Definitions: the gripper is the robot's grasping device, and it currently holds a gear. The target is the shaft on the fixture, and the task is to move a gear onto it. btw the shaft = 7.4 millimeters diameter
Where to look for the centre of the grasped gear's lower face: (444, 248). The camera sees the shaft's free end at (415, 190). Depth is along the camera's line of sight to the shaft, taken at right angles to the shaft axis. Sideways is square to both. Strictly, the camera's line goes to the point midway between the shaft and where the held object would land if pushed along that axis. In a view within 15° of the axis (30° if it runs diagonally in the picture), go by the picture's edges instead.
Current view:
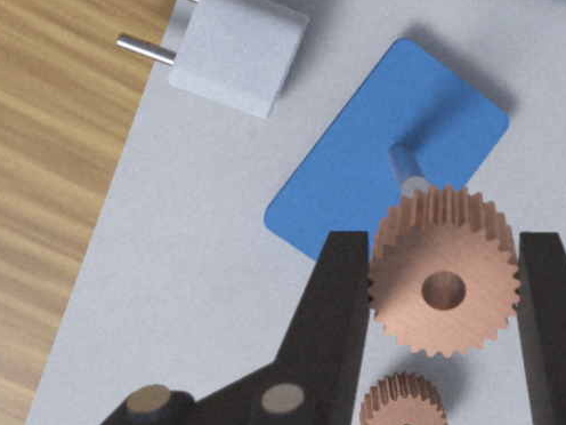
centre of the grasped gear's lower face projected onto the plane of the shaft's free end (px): (415, 186)
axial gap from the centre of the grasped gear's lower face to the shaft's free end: 44.5 mm
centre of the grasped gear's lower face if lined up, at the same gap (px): (444, 253)
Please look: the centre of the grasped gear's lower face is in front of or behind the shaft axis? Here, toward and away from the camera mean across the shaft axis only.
in front
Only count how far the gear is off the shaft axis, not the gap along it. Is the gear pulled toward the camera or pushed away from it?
pulled
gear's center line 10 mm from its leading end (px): (443, 277)
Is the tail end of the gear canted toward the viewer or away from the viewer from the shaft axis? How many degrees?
5.9° away
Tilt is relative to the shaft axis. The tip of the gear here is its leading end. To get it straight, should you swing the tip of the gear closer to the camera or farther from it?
farther
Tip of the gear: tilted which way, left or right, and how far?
12.8° to the right
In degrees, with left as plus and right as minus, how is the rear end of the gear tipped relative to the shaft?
+12.8°
